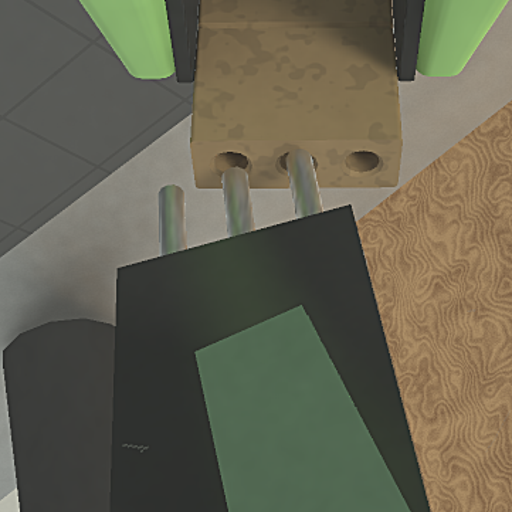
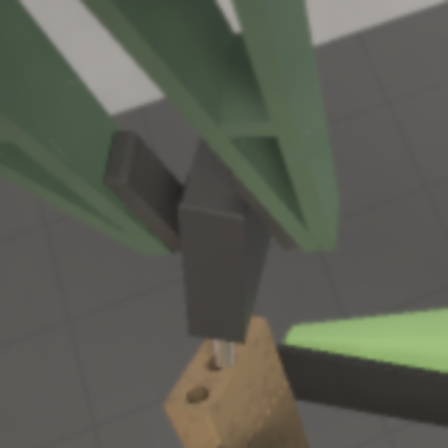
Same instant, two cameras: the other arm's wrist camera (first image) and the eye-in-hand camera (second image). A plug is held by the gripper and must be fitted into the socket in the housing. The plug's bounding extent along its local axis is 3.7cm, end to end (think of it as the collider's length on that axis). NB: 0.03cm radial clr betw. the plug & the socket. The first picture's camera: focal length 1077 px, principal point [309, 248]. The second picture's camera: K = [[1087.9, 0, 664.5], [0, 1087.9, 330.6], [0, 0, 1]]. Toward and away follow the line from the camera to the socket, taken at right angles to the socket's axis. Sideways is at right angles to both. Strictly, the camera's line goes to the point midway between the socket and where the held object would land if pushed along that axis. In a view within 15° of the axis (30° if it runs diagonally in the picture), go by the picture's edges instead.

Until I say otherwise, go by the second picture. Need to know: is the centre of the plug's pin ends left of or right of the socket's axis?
Right

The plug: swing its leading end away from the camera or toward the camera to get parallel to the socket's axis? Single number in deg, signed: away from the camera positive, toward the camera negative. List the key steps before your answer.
Leading end at [232, 326]
20 mm back along its center line: [231, 240]
If it were straight, that would be at [188, 211]
The difference has a component of 33.5 px toward the camera
At about 6.02 px/mm, that's 33.5 / 6.02 = 5.6 mm
Its rear end leans asin(5.6 / 20) = 16° that way, so its leading end points away from the camera
Answer: -16

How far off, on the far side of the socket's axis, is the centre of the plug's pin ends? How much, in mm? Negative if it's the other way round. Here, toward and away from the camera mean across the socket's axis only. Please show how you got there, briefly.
The second picture: leading end at [232, 326], socket at [216, 361]
The first picture: leading end at [234, 177], socket at [296, 164]
Let g be the gap along the axis, d the offset away from the second picture's camera, and s the offset to the right in the second picture
s ≈ 3.3 mm
In the second picture it looks 3.4 mm out along the axis: 0.68 g + 0.74 d - 0.01 s = 3.4
In the first picture it looks -4.7 mm across the axis (right is positive): -0.75 d - 0.66 s = -4.7
Solving: g = 1.4 mm, d = 3.4 mm
Answer: 3.4

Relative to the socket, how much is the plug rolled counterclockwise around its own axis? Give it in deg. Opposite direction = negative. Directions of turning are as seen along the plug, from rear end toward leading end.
13

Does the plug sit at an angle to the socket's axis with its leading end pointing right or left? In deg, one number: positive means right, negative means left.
-9

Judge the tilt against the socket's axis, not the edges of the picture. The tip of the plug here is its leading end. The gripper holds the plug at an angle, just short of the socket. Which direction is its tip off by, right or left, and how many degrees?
Left, 9 degrees

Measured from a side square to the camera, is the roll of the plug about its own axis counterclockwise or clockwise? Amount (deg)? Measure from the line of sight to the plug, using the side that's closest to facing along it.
12 degrees clockwise

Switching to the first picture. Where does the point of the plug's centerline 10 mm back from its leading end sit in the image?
[244, 258]

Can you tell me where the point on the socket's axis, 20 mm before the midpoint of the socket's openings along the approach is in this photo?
[298, 398]

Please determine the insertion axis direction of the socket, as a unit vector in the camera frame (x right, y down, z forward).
[-0.01, -0.83, 0.56]

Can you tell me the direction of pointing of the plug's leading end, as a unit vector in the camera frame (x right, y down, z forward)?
[-0.12, -0.61, 0.78]

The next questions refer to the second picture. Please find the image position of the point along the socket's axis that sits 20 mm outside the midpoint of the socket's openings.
[169, 248]

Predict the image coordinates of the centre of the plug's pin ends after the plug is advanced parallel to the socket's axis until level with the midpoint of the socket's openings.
[235, 333]

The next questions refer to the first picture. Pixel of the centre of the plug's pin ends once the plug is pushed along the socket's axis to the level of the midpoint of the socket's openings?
[235, 164]

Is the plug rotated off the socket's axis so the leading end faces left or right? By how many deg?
6 degrees left
